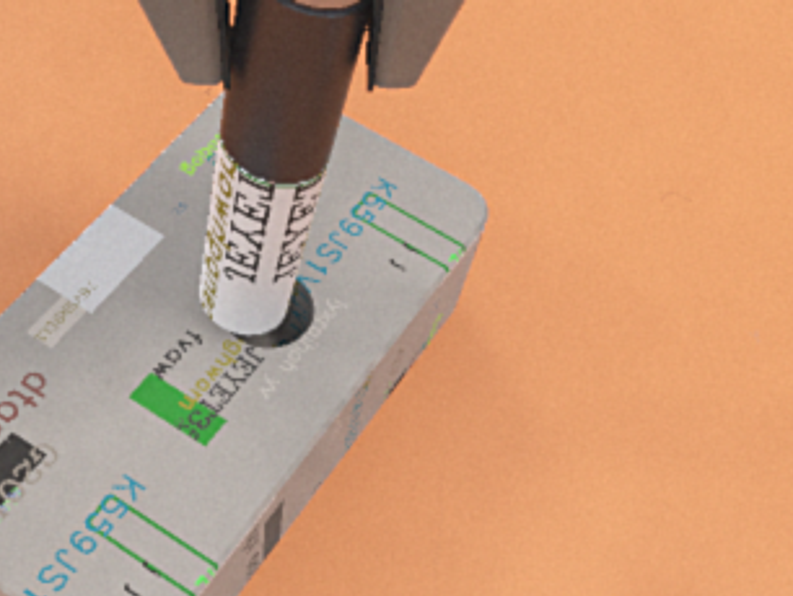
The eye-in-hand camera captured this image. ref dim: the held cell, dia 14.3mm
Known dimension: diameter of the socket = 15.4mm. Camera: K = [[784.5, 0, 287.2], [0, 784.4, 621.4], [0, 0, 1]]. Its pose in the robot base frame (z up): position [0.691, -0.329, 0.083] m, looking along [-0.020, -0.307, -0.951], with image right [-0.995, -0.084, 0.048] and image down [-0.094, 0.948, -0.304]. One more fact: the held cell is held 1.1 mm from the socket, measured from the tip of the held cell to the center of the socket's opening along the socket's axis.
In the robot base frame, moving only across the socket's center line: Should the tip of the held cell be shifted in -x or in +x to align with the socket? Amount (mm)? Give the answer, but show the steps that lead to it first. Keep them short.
Move right ≈ 3.9 mm, along [-1.00, -0.09, 0.00]
Move away from the camera ≈ -0.8 mm, along [0.09, -1.00, 0.00]
x: 3.9 × -1.0 + -0.8 × 0.09 = -4.0 mm
=> -x, 4.0 mm
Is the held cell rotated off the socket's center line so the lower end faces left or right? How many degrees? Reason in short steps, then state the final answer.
Lower end at (243, 299)
30 mm back along its center line: (277, 134)
If it were straight, that would be at (242, 131)
The difference has a component of 34.8 px right
At about 7.99 px/mm, that's 34.8 / 7.99 = 4.4 mm
Its back end leans asin(4.4 / 30) = 8° that way, so its lower end points left
=> left, 8°
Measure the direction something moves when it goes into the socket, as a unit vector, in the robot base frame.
[0.00, 0.00, -1.00]
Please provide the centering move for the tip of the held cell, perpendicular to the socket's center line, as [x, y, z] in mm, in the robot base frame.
[-3.9, 0.4, 0.0]
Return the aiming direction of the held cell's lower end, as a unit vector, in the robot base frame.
[0.14, 0.02, -0.99]
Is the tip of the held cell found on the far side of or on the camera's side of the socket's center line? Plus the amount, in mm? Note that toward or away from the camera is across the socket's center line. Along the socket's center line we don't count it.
far side, 0.8 mm
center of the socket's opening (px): (267, 308)
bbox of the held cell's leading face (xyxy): [199, 262, 286, 336]
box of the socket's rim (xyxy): [220, 269, 314, 348]
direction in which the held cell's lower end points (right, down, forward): [-0.19, 0.30, 0.93]
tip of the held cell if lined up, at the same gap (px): (267, 303)
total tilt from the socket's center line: 8°
